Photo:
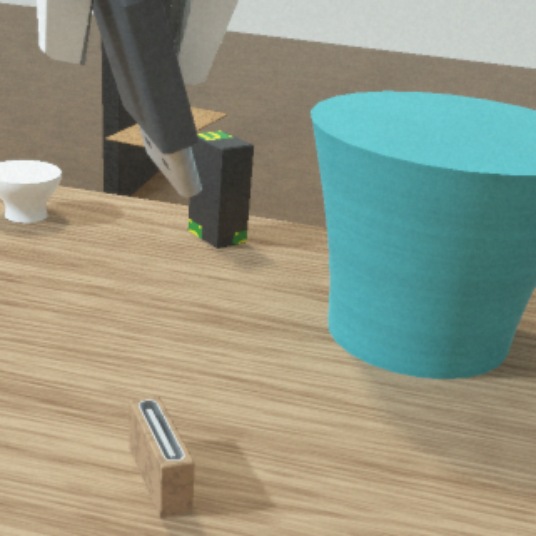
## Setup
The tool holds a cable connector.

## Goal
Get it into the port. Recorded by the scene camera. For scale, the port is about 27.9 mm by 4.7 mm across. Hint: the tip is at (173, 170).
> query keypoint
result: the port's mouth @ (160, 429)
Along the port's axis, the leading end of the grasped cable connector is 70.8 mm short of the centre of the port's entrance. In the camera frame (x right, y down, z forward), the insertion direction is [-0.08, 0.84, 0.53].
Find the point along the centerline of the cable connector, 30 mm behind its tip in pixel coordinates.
(129, 22)

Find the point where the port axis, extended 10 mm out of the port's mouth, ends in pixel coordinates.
(161, 396)

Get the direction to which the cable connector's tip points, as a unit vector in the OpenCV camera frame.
[0.21, 0.73, 0.65]

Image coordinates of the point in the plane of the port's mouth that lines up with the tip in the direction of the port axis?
(165, 449)

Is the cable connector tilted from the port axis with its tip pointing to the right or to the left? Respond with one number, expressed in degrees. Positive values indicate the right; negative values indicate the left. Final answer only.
+17

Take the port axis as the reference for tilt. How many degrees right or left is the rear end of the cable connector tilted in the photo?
17° left.

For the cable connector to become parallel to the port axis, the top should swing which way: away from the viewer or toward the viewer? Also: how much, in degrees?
away, 9°

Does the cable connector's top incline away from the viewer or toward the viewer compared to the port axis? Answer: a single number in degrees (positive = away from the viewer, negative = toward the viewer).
-9

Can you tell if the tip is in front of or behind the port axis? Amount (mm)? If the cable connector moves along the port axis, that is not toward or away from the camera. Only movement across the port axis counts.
in front, 9.0 mm

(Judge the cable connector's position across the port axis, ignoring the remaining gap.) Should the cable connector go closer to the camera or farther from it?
Farther
